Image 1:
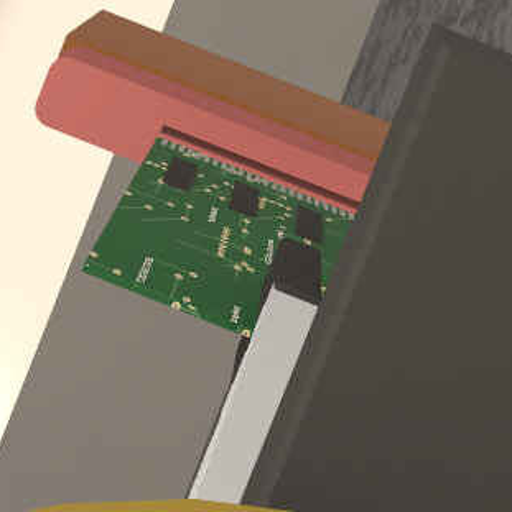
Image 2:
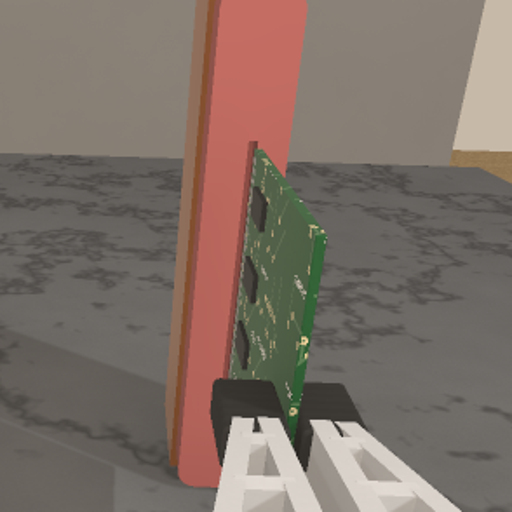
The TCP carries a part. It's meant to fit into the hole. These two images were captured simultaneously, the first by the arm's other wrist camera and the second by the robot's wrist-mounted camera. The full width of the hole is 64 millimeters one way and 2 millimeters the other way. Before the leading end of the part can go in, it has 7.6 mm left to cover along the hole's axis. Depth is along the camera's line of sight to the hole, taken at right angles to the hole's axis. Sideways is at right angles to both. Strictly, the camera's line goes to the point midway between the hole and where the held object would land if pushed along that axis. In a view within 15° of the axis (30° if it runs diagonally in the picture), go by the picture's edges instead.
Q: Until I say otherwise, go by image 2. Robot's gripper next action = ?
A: It's lined up and straight, so guide it straight in.
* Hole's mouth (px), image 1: [290, 179]
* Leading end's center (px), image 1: [289, 191]
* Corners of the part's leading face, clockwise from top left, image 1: [162, 137], [420, 239], [417, 246], [159, 144]
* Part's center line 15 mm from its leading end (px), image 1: [287, 219]
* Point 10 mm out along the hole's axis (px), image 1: [289, 196]
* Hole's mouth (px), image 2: [237, 285]
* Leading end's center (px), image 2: [241, 297]
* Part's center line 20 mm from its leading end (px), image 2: [253, 332]
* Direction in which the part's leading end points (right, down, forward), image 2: [0.04, -0.45, 0.89]
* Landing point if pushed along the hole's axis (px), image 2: [237, 285]
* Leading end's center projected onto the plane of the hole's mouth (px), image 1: [290, 179]
